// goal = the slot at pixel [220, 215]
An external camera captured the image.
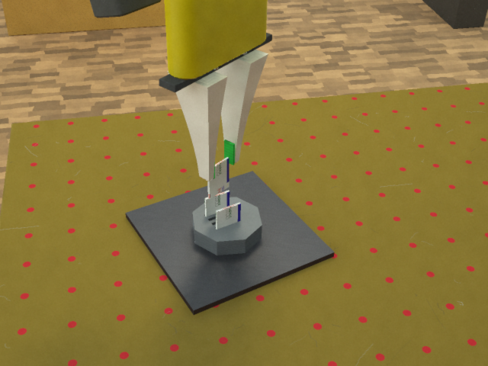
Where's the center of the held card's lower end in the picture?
(218, 192)
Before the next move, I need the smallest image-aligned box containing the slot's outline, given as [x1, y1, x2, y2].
[207, 210, 233, 221]
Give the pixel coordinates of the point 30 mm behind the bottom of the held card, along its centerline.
(218, 165)
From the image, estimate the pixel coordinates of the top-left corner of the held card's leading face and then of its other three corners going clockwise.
(208, 198), (227, 185), (229, 186), (209, 199)
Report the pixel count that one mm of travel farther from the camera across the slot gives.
0.7
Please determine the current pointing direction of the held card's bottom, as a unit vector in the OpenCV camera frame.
[-0.01, 0.79, 0.62]
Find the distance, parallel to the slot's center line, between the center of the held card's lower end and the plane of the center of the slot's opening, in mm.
24.3 mm
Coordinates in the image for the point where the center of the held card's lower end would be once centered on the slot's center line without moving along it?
(221, 194)
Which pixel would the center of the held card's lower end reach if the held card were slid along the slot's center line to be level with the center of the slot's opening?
(218, 213)
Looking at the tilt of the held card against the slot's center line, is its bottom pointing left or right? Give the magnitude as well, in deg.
Right, 1°
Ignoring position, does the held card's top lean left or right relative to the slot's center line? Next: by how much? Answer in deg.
Left, 1°
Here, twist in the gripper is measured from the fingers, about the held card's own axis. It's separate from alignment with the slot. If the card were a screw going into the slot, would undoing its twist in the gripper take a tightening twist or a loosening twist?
It would take a loosening twist of 5 degrees.
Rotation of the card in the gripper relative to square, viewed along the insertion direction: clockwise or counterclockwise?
Clockwise
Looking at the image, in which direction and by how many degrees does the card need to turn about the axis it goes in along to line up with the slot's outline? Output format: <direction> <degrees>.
clockwise 16
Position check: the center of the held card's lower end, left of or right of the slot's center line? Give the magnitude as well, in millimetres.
Left, 1.9 mm
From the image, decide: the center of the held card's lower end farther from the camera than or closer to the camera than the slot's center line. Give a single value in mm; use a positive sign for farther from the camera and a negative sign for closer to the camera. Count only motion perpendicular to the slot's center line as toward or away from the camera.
+2.4
